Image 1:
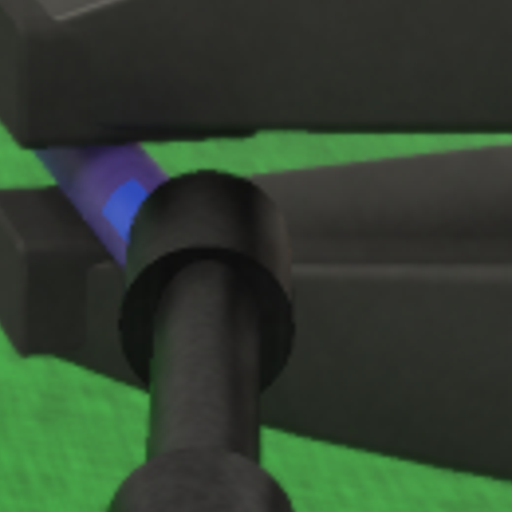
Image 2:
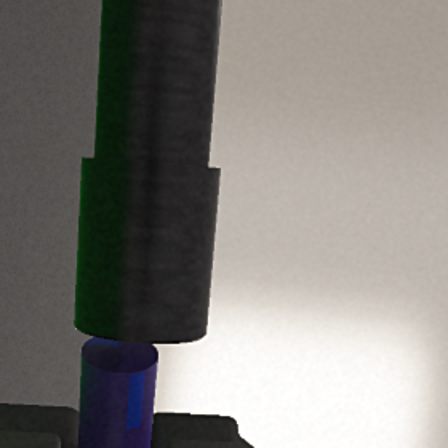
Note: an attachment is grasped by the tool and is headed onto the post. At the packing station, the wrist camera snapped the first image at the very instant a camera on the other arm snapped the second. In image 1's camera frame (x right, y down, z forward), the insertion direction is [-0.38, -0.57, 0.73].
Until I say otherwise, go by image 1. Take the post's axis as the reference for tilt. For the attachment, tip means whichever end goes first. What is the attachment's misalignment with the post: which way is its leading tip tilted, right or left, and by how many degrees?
Right, 20 degrees

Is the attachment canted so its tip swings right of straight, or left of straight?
Right

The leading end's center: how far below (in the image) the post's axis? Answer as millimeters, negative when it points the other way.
-1

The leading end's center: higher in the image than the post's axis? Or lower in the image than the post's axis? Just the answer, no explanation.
higher

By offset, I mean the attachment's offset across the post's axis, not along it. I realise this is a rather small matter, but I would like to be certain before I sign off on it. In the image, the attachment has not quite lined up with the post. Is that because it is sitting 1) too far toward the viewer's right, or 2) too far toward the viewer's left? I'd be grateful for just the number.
1

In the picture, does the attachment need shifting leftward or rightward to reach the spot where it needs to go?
It needs shifting leftward.
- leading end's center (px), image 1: [209, 247]
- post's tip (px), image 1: [171, 253]
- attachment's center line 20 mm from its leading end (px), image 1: [206, 363]
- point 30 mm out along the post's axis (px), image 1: [318, 432]
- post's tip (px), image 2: [120, 352]
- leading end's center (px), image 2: [140, 331]
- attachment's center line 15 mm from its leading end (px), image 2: [151, 157]
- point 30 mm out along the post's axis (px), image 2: [142, 3]
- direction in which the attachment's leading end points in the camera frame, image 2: [-0.08, 0.96, 0.26]
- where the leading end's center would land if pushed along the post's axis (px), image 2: [137, 363]
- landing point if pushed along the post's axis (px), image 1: [194, 230]

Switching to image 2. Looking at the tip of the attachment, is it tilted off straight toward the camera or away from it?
Toward

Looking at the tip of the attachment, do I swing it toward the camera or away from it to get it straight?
Away
